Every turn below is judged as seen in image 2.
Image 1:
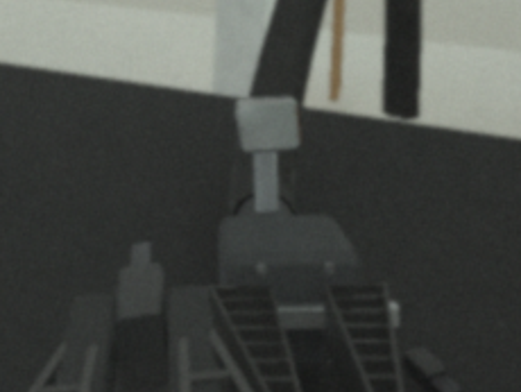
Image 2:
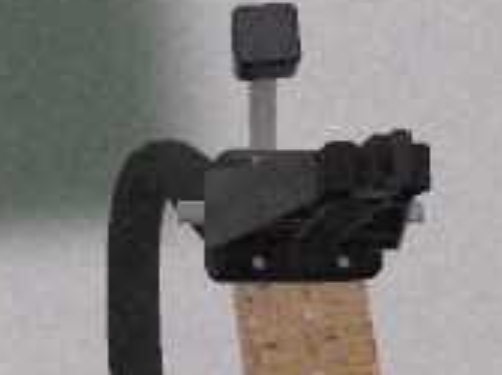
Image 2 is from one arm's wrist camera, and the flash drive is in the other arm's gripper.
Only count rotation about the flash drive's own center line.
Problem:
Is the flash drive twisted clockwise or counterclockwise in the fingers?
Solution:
clockwise

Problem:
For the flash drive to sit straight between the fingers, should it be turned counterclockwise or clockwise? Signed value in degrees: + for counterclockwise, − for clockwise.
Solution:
+4.9

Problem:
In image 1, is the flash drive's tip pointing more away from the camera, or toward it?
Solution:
away

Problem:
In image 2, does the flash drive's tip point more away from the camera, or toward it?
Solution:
toward
